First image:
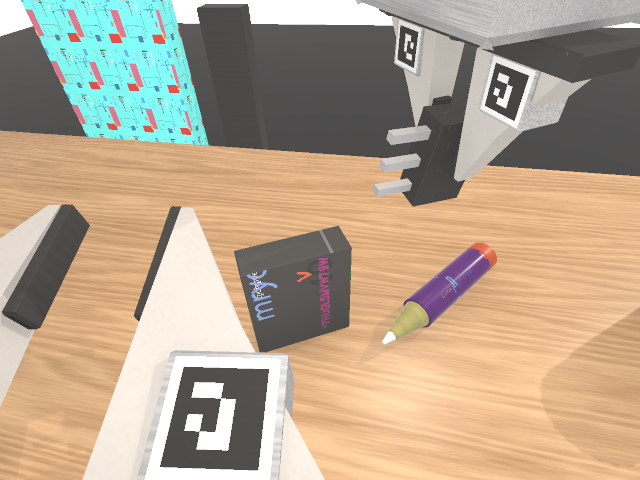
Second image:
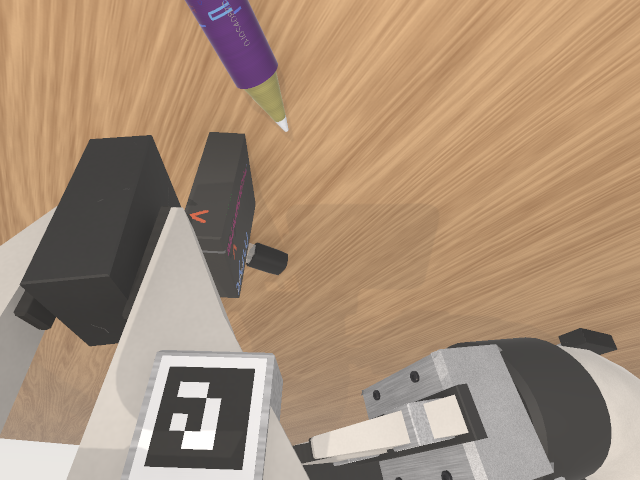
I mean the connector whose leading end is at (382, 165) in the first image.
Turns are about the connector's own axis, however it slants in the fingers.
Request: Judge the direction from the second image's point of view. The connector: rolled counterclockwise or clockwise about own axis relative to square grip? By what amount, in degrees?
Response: counterclockwise, 8.4°
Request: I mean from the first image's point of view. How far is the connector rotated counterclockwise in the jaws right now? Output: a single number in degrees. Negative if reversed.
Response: -8.4
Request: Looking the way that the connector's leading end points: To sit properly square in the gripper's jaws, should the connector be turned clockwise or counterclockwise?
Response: clockwise
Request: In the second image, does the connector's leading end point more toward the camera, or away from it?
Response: away
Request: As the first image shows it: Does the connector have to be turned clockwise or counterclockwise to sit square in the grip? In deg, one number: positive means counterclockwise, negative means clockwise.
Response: 8.4
